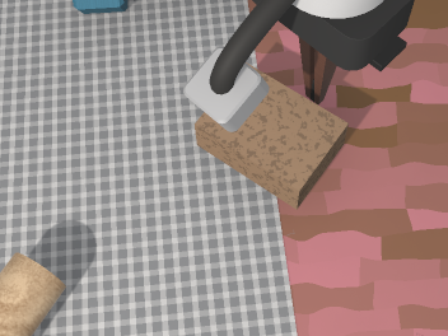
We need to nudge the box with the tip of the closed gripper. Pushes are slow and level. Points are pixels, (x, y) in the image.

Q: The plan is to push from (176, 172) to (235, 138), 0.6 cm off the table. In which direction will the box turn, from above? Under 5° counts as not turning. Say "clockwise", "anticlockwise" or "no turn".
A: clockwise
